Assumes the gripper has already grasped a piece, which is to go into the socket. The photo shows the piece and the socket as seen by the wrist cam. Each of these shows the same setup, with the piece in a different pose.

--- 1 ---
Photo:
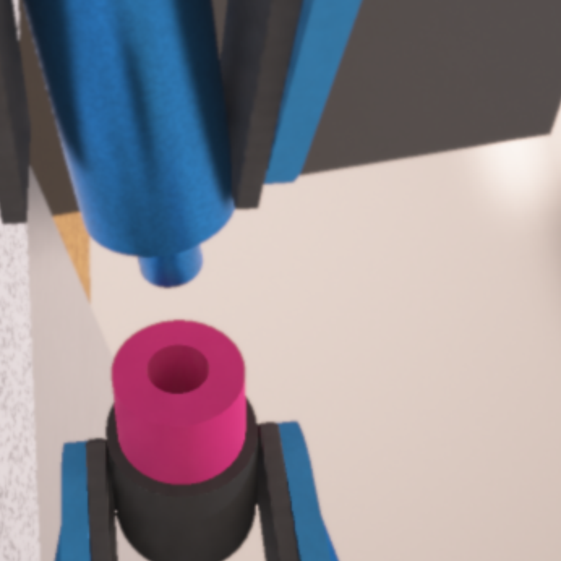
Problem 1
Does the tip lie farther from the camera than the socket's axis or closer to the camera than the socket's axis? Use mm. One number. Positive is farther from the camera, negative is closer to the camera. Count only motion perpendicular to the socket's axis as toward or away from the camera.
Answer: 1
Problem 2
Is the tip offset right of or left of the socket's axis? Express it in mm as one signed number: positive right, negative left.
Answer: 0
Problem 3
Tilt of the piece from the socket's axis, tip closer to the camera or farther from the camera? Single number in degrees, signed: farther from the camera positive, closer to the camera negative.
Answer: 3
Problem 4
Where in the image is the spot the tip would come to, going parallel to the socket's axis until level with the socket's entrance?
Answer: (177, 360)

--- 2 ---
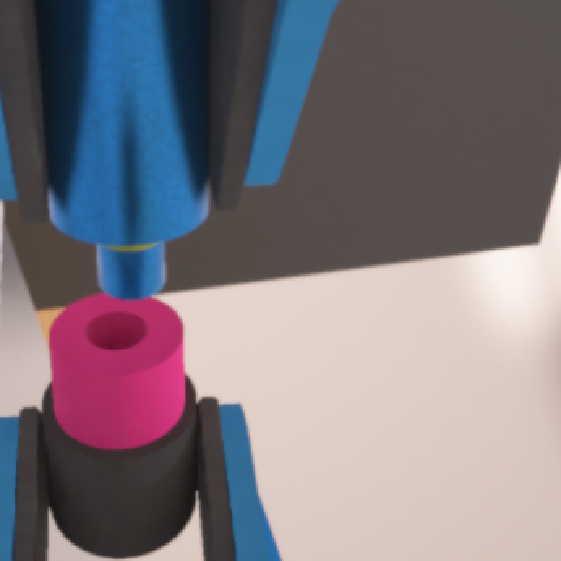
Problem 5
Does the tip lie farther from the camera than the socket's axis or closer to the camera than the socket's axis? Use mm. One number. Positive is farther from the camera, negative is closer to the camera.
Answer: -5
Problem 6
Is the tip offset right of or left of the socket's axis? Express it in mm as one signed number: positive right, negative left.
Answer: 2
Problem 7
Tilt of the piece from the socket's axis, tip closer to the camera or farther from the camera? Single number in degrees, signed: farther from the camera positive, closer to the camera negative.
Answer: 0
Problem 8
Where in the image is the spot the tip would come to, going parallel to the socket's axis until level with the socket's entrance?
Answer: (134, 357)

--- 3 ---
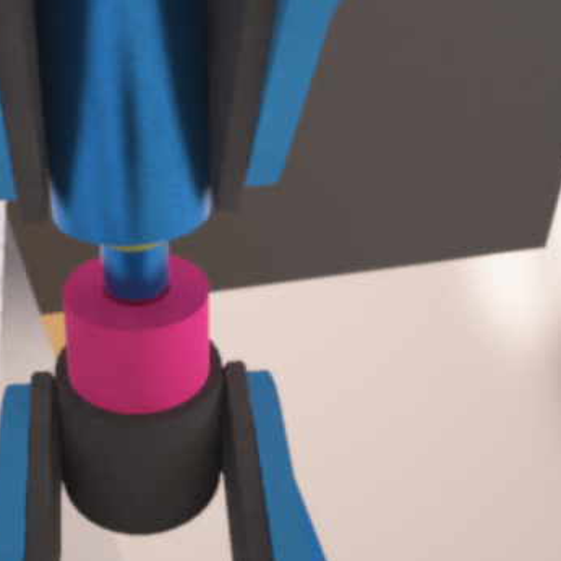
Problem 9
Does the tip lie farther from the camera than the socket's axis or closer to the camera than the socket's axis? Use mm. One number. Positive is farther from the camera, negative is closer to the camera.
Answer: -1
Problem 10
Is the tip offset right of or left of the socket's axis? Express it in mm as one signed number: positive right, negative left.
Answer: 0
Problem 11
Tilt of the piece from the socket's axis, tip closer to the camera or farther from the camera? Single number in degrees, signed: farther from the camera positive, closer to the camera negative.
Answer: 1
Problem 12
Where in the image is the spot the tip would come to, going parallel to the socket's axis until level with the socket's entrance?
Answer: (136, 294)

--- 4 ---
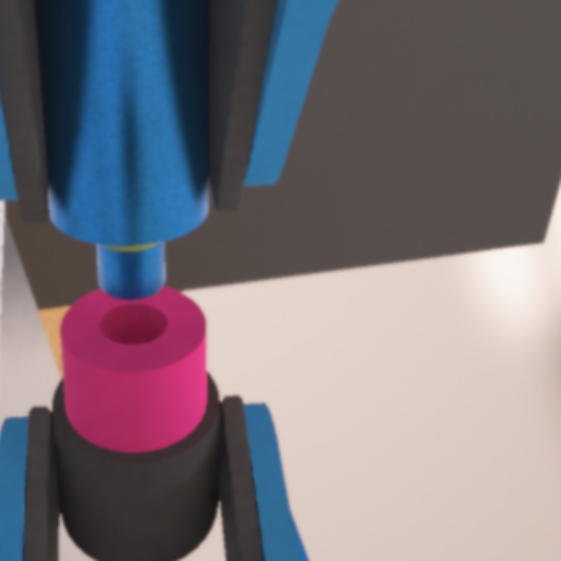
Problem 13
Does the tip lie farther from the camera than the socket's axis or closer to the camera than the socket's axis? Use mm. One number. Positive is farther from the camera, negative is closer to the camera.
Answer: 0
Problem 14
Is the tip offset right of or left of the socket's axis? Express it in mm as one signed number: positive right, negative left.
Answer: 0
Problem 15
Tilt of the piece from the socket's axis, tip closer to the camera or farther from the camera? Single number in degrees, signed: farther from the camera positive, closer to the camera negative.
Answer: 0
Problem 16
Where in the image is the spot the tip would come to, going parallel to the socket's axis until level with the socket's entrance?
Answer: (133, 323)

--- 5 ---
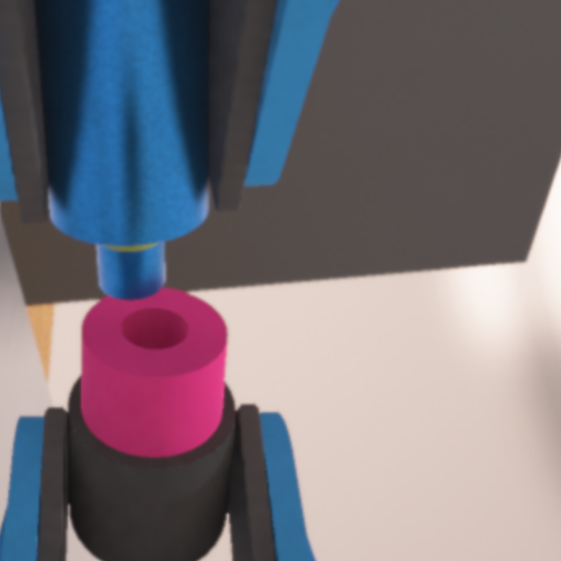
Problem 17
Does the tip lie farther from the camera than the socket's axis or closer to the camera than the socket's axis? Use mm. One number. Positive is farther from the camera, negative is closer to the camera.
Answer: 0
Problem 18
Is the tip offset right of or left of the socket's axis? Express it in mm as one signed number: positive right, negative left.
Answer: -3
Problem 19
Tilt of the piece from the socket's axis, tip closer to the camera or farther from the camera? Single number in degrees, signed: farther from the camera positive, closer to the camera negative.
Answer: 0
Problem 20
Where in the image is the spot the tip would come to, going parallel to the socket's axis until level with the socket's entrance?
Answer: (130, 326)

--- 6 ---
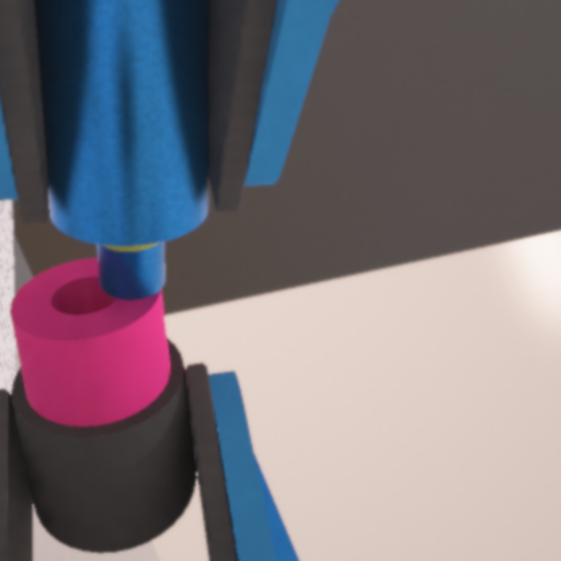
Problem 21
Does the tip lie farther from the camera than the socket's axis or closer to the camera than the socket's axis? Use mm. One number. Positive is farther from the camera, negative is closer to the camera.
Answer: 0
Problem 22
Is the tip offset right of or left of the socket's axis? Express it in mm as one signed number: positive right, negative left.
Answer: 5
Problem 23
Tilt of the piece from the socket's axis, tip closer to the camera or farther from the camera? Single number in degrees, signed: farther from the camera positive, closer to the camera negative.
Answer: 2
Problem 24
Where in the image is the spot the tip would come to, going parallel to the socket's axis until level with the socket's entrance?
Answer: (132, 286)

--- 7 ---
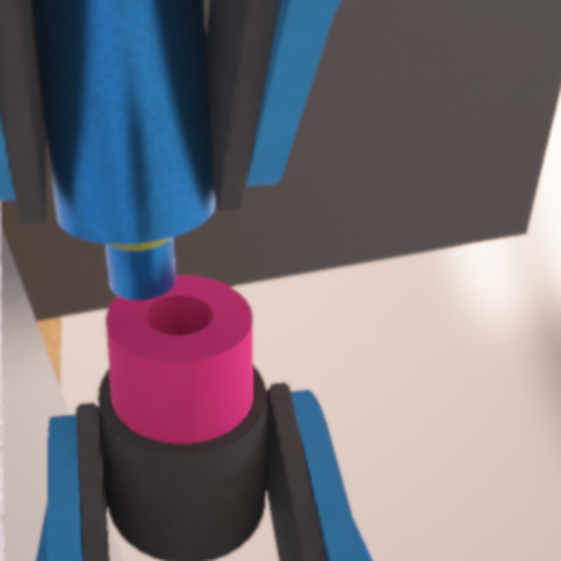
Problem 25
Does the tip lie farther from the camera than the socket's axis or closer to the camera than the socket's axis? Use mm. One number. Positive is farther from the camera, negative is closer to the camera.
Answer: 0
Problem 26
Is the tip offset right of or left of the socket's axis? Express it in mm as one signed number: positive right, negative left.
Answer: -4
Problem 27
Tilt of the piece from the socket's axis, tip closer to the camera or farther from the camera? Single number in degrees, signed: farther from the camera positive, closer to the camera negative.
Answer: -1
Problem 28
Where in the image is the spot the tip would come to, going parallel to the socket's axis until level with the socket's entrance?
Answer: (145, 317)

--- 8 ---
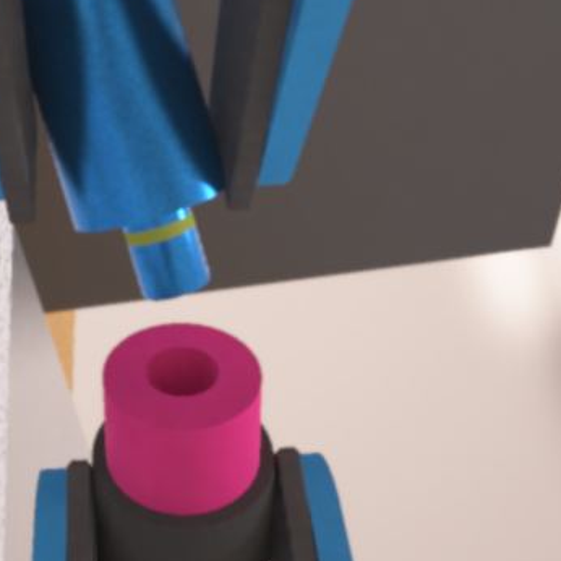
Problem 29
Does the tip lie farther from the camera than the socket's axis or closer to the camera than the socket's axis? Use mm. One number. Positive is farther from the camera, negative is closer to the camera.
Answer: 3
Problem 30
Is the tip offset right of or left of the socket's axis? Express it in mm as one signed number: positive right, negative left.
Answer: 0
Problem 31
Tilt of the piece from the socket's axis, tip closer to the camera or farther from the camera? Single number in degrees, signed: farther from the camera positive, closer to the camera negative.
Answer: -16
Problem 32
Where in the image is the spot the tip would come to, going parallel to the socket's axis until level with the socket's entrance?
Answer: (177, 348)
